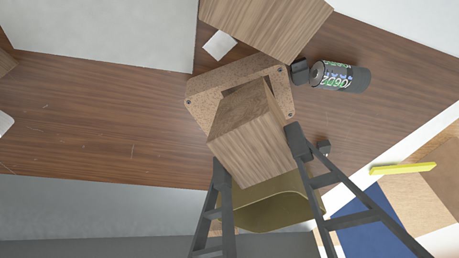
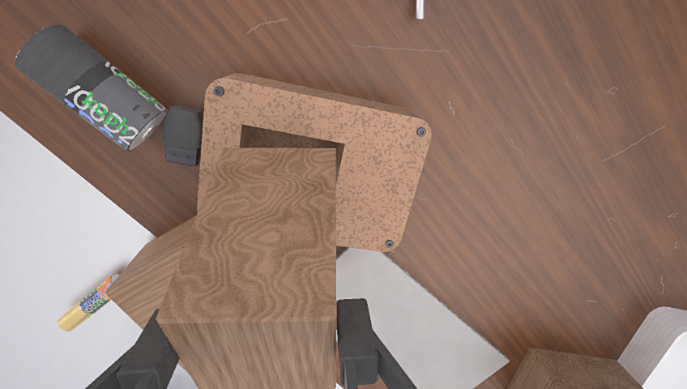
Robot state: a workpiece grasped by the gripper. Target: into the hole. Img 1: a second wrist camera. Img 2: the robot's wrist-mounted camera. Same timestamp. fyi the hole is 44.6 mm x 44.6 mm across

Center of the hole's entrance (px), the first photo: (251, 101)
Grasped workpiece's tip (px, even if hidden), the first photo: (252, 107)
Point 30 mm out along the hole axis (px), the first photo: (255, 123)
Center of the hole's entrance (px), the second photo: (286, 181)
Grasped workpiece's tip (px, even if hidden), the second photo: (285, 188)
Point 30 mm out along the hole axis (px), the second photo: (281, 209)
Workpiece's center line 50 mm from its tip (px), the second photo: (269, 288)
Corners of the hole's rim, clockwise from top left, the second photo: (241, 124), (344, 143), (326, 232), (231, 218)
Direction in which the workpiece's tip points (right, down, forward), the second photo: [-0.03, -0.66, 0.75]
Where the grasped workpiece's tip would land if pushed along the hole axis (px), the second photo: (286, 181)
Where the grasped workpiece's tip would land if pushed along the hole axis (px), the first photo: (251, 101)
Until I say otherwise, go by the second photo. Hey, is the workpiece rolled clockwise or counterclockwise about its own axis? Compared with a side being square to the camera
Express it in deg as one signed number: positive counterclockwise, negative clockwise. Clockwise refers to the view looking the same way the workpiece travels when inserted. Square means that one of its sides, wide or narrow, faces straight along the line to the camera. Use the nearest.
12
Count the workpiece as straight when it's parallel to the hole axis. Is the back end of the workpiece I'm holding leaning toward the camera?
No.
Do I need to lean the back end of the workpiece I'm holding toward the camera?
Yes.
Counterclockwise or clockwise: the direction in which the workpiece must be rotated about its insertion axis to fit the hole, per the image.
clockwise
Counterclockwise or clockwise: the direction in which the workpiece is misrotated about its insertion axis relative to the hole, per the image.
counterclockwise
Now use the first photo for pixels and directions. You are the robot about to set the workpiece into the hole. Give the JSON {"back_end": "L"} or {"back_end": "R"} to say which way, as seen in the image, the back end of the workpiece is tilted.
{"back_end": "L"}
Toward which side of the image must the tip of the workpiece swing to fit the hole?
Left
